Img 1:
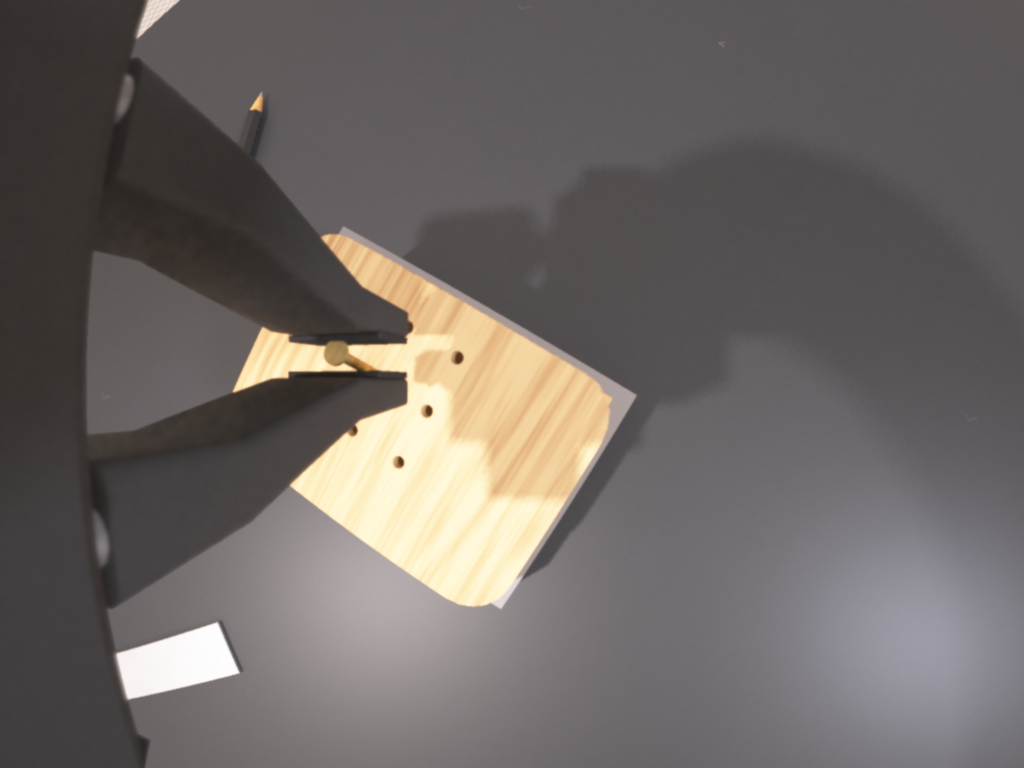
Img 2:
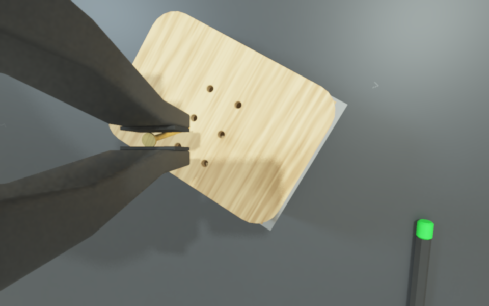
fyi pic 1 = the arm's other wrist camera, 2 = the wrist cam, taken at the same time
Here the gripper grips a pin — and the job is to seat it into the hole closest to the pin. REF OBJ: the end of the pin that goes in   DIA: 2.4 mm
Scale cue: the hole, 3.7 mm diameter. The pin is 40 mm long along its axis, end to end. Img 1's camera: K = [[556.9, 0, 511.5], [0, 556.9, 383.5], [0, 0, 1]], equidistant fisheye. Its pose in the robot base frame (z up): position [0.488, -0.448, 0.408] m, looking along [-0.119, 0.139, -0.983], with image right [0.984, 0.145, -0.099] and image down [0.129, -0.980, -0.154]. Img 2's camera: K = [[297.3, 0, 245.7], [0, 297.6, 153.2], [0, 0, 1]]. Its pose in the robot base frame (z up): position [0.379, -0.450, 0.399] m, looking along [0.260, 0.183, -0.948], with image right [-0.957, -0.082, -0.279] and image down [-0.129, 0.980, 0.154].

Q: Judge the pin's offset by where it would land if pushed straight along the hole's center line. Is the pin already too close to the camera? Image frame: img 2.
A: Yes
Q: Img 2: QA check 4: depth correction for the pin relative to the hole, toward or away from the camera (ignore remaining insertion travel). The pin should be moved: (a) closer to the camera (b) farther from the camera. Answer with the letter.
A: b
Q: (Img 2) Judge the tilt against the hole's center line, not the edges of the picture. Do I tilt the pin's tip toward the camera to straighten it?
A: Yes.
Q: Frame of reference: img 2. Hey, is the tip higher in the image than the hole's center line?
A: No
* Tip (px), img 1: (408, 391)
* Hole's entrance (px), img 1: (426, 411)
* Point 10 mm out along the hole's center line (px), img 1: (413, 412)
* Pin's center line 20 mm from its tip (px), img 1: (376, 374)
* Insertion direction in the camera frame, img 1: [0.19, 0.00, 0.98]
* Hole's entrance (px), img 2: (193, 117)
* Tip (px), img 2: (190, 126)
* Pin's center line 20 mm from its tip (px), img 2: (172, 132)
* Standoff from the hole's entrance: 0.94 cm
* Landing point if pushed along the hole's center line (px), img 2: (196, 128)
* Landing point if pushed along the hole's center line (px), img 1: (420, 391)
